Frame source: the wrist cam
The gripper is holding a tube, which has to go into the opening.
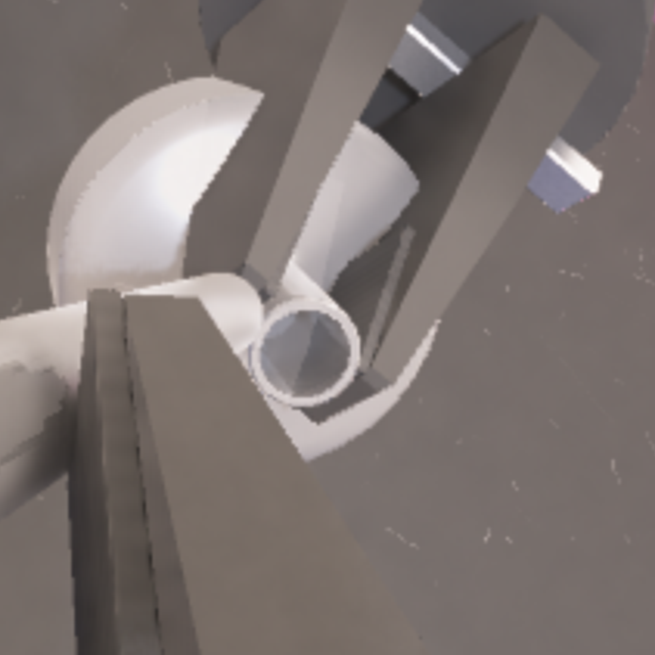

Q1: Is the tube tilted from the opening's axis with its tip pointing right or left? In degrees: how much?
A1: Right, 17 degrees
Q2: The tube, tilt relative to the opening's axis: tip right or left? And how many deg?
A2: Right, 17 degrees
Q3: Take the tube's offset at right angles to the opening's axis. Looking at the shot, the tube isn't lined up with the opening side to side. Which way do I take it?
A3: Right
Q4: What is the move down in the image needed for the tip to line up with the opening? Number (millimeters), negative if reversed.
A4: 6.1
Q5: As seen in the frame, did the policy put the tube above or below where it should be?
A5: Above
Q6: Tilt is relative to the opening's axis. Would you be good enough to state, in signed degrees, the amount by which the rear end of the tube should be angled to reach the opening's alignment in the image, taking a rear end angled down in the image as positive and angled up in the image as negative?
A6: +11°
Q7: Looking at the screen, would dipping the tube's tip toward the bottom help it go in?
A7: No
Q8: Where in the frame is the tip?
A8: [220, 313]
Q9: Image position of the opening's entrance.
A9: [304, 354]
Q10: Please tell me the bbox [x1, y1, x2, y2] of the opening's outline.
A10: [259, 309, 350, 397]
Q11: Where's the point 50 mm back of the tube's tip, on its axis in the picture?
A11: [156, 342]
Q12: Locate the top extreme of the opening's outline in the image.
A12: [307, 309]
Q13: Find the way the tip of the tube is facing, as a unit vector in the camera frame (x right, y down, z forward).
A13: [0.28, -0.02, 0.96]
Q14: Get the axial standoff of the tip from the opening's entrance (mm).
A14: 2.0 mm
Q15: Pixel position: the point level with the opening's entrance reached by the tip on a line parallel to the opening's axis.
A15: [218, 310]
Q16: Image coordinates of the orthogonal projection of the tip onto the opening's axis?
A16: [308, 358]
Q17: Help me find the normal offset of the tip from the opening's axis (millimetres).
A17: 13.4 mm
